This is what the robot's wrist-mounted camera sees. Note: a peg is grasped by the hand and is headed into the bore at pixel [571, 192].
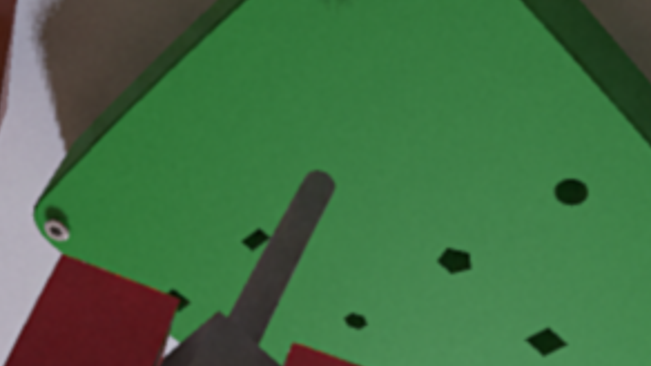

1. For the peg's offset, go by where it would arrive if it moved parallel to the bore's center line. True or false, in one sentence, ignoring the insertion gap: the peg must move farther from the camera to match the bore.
True, it must move farther from the camera.

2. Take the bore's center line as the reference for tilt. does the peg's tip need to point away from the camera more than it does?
no

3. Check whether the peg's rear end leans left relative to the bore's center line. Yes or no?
Yes

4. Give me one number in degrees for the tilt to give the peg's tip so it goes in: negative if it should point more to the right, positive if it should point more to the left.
+4°

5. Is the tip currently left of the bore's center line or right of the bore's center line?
Left

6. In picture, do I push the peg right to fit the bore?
Yes

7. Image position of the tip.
(319, 184)

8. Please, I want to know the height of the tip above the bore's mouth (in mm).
12.3 mm

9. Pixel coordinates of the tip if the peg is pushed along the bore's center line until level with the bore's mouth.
(339, 128)
